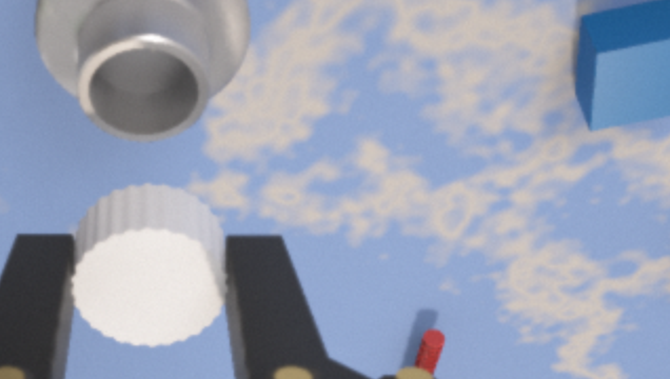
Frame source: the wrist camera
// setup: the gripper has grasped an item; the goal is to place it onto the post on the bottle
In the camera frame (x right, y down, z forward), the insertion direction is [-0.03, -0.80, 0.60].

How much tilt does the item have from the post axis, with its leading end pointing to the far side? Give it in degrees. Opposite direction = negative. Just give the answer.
+9
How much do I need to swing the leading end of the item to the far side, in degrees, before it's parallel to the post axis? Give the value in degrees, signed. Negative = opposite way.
-9
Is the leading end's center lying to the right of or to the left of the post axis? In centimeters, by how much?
right, 0.08 cm
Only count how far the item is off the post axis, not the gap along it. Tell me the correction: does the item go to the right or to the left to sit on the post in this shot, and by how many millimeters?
To the left, 0.8 millimeters
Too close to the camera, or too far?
Too far.
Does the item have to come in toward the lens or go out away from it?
in
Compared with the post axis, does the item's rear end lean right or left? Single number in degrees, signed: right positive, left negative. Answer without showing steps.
0
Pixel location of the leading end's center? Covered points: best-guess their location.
(149, 244)
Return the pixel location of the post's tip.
(143, 93)
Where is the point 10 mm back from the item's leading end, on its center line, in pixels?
(149, 283)
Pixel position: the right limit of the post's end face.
(207, 93)
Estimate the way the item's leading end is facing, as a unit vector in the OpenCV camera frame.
[-0.03, -0.70, 0.71]
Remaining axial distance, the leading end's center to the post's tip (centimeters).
0.60 cm
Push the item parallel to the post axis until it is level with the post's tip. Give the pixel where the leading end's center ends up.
(149, 219)
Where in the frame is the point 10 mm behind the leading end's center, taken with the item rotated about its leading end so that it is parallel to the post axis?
(150, 289)
